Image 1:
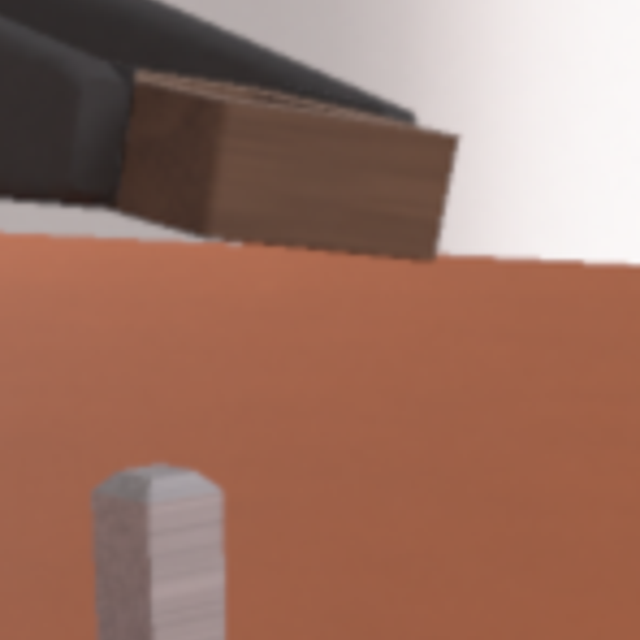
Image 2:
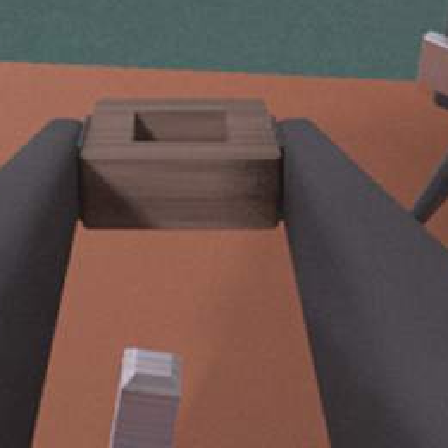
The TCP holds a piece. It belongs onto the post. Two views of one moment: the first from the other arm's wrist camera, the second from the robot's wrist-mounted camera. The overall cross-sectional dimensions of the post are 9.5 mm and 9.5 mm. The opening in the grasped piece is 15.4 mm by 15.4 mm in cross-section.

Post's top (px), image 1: (155, 471)
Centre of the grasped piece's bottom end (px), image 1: (223, 222)
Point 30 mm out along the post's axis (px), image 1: (146, 159)
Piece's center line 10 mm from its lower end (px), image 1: (241, 111)
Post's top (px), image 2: (153, 362)
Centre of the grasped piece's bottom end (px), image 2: (180, 191)
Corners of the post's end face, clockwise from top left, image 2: (137, 348), (171, 353), (170, 377), (135, 372)
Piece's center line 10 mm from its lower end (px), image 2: (180, 134)
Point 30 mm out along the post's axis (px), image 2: (182, 201)
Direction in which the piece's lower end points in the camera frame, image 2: [0.00, 0.97, 0.23]
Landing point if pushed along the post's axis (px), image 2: (158, 316)
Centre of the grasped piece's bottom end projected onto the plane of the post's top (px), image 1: (228, 487)
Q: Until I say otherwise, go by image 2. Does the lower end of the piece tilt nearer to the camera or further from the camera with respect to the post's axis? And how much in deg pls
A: Nearer, 6°
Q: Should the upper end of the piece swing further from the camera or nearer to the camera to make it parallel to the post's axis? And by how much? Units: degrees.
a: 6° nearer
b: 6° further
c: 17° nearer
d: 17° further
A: a
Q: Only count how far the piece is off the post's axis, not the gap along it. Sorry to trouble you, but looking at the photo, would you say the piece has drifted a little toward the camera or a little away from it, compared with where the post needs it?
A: away
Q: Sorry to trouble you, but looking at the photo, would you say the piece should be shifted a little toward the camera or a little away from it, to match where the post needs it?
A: toward
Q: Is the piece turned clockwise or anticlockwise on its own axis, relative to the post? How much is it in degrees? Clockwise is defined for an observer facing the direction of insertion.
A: 0°
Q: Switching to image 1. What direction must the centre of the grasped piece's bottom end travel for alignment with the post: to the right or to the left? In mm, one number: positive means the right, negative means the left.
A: -7.2
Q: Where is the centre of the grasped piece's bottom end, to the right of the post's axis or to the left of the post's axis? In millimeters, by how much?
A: Right, 7.2 mm
